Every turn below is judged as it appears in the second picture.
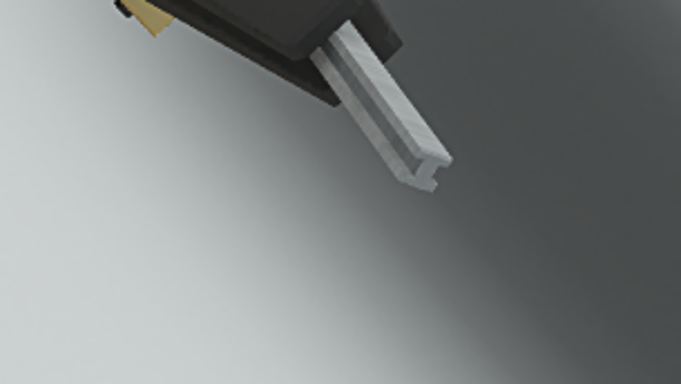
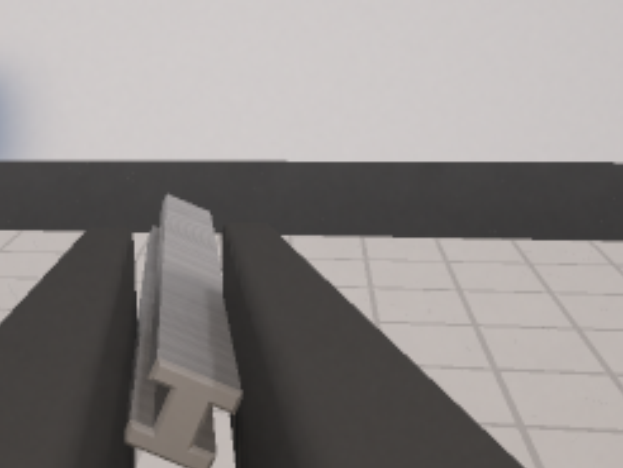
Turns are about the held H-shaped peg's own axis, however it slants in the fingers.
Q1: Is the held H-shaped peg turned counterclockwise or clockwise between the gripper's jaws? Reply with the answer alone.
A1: Clockwise
